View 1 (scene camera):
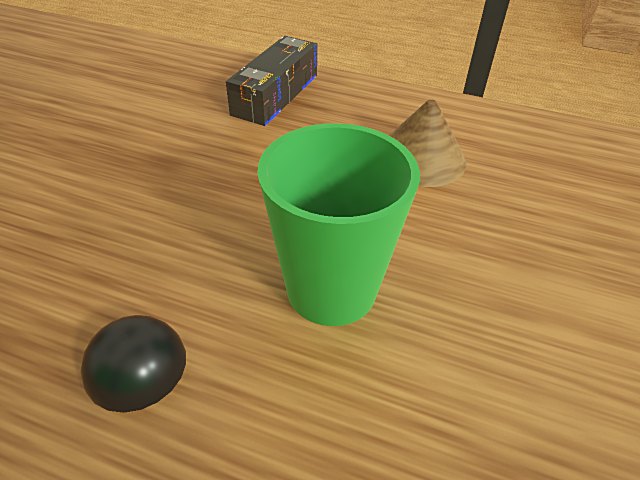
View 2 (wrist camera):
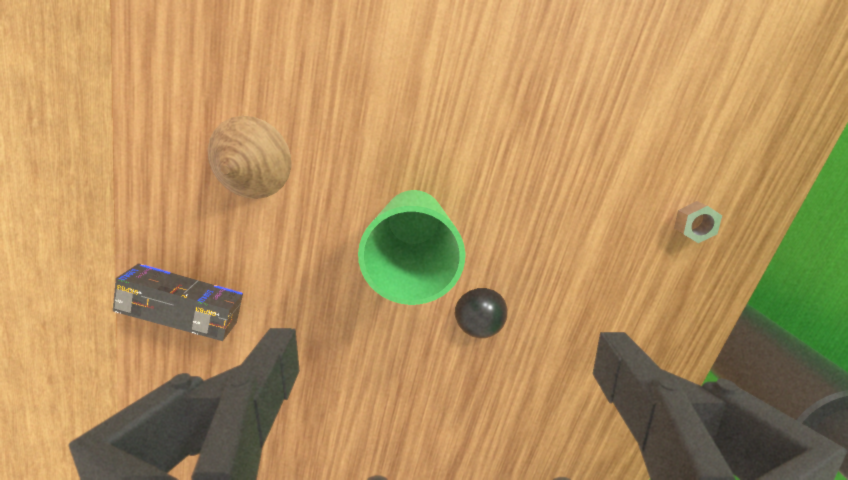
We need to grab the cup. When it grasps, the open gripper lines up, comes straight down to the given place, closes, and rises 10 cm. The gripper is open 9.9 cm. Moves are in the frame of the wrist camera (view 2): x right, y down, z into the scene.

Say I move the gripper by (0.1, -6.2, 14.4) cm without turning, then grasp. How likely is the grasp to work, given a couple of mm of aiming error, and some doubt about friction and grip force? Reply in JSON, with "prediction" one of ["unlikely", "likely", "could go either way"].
{"prediction": "could go either way"}

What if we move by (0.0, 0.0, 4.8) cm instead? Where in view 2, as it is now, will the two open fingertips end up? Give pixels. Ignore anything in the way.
(329, 321) and (552, 324)

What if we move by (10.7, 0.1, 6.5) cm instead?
(560, 318) and (764, 320)
